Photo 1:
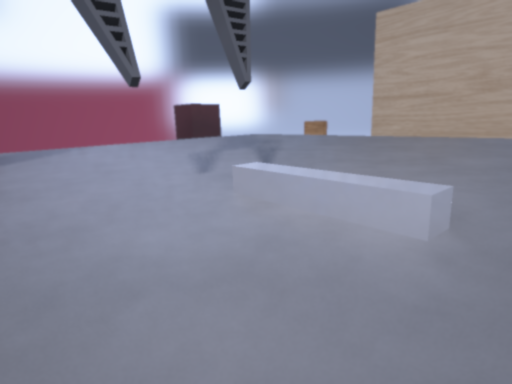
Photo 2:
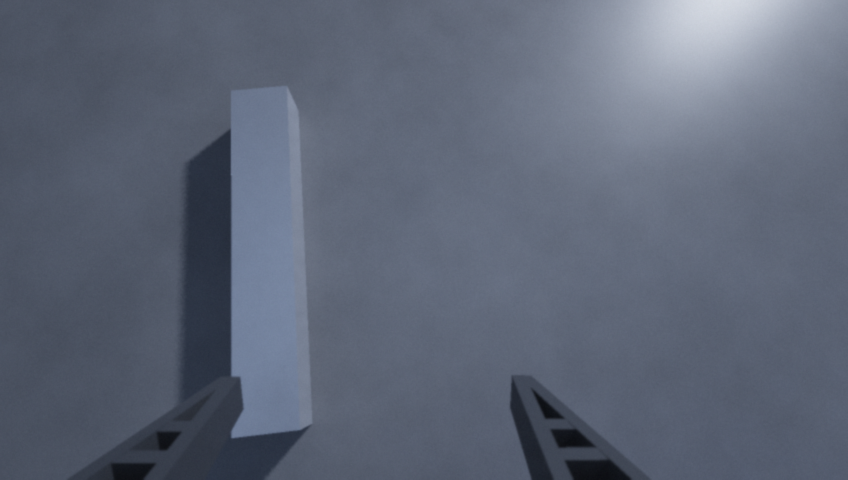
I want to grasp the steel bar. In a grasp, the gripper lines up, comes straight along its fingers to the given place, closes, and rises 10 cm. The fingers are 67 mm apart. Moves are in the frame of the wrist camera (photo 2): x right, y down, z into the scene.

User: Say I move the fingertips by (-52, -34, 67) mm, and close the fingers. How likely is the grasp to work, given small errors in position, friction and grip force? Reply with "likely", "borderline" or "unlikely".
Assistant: borderline

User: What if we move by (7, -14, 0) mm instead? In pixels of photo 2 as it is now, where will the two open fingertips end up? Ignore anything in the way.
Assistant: (269, 334) and (537, 334)

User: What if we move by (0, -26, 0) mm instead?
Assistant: (242, 287) and (510, 287)

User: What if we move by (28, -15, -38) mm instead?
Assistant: (324, 377) and (718, 375)

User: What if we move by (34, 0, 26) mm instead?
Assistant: (388, 364) and (606, 363)
